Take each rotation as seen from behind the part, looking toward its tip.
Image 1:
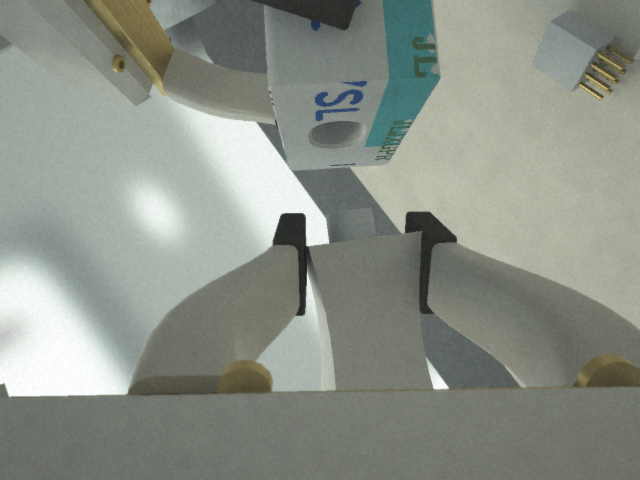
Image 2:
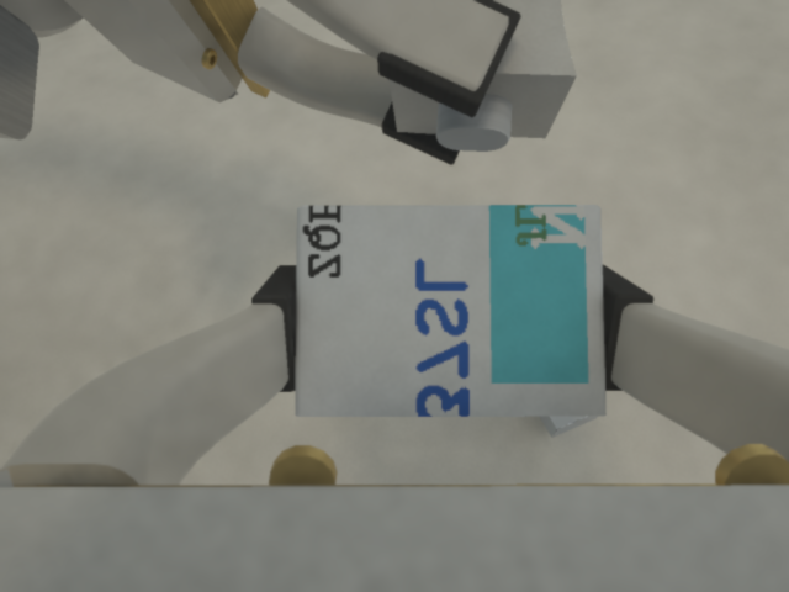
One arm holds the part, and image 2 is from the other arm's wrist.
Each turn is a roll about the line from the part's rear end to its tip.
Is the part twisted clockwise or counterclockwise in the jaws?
clockwise
